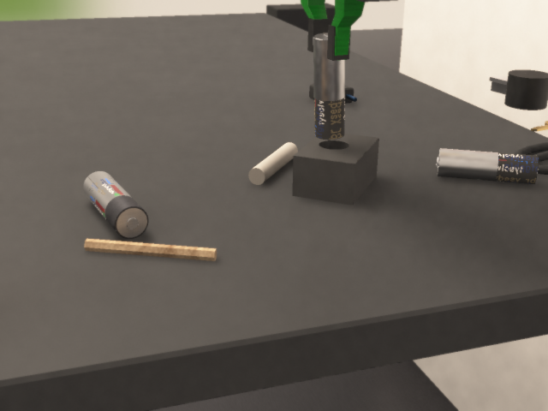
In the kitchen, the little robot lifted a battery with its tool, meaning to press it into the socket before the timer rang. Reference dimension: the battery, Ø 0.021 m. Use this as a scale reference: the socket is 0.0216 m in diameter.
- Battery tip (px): (329, 134)
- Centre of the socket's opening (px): (334, 144)
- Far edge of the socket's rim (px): (334, 140)
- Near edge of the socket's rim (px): (333, 149)
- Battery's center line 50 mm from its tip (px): (329, 65)
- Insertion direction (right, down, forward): [-0.02, 0.93, 0.37]
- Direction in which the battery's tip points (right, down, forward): [0.04, 0.91, 0.42]
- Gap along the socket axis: 7.5 mm
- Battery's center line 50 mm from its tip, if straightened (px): (332, 64)
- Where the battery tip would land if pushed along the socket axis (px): (329, 145)
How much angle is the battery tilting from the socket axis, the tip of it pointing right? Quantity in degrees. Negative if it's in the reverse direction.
3
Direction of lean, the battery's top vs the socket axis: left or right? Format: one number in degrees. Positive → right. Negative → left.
-3
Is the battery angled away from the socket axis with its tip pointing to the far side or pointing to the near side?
Far side
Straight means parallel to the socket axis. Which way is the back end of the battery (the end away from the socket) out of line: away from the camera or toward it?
Toward it
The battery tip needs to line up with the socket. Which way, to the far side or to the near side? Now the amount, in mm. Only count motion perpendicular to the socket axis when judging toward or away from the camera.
Hard to tell from this view: somewhere between 2.0 mm to the near side and 8.0 mm to the far side. A closer look or another angle would help.
